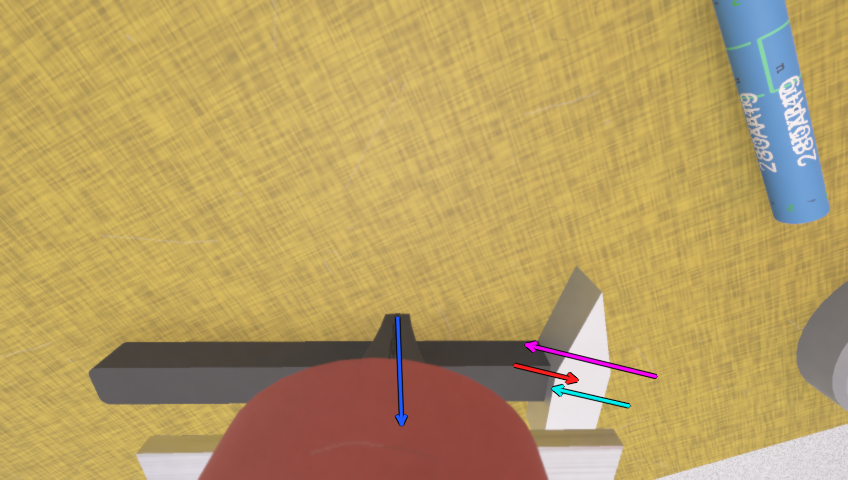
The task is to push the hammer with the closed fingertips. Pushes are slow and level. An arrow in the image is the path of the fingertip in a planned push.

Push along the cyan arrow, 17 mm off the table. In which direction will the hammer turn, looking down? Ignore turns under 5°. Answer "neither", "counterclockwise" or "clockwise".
neither
